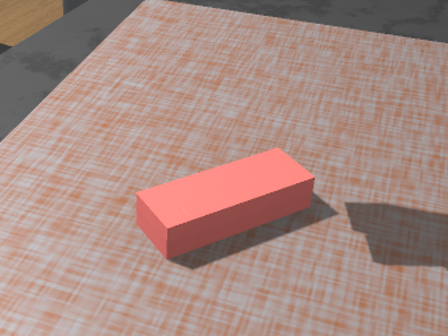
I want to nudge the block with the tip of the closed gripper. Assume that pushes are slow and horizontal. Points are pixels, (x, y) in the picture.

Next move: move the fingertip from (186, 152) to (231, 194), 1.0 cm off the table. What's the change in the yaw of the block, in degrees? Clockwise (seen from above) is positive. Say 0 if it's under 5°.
28
